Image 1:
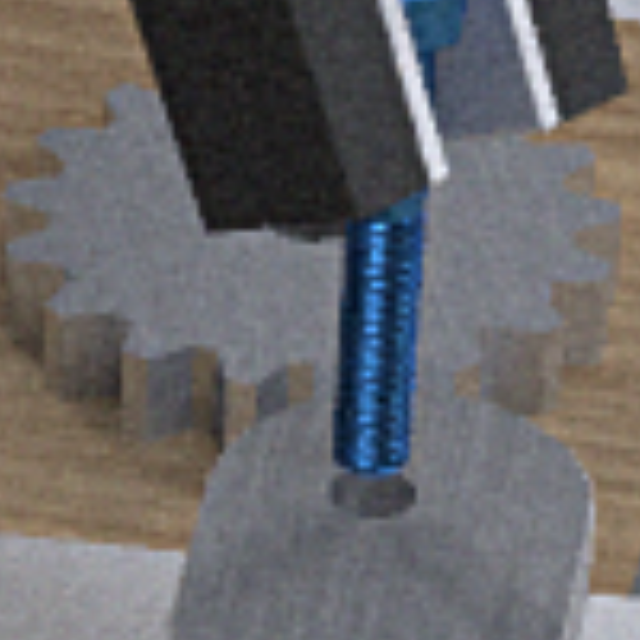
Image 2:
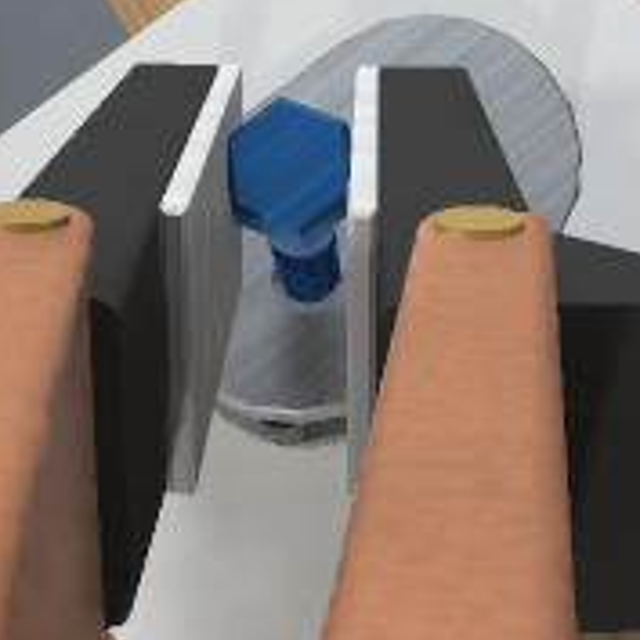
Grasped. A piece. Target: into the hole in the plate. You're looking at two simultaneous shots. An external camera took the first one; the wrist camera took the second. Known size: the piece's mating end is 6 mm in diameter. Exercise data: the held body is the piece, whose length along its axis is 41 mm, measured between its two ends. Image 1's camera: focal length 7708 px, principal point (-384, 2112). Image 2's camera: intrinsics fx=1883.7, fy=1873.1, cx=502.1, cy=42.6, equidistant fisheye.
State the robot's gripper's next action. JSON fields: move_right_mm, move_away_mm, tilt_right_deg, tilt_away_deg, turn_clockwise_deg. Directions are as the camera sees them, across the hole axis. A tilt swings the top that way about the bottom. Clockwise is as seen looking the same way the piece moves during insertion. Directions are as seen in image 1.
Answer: {"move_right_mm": 0.2, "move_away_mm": 0.1, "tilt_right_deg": 0, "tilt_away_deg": 0, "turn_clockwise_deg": 0}
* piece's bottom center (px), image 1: (370, 457)
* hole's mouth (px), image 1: (371, 493)
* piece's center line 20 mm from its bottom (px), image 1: (385, 222)
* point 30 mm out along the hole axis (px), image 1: (391, 140)
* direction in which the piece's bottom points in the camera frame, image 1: [0.02, 0.70, 0.71]
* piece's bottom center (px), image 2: (308, 273)
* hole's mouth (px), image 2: (307, 278)
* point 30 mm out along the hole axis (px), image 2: (297, 208)
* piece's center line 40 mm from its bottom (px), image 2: (290, 169)
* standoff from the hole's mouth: 3.2 mm
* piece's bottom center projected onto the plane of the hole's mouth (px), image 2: (309, 279)
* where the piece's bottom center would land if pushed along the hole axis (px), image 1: (368, 493)
